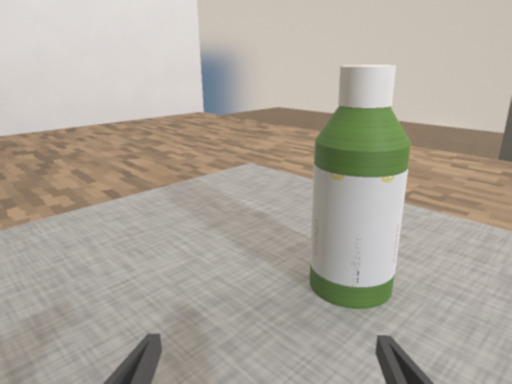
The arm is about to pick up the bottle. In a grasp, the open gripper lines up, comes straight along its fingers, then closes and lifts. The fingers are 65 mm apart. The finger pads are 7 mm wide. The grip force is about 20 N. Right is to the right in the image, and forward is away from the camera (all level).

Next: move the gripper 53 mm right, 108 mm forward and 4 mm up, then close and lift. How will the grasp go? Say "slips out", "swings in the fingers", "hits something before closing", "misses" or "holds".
holds

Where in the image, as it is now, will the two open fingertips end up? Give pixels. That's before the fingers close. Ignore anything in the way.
(298, 200) and (414, 200)

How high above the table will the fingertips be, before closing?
60 mm
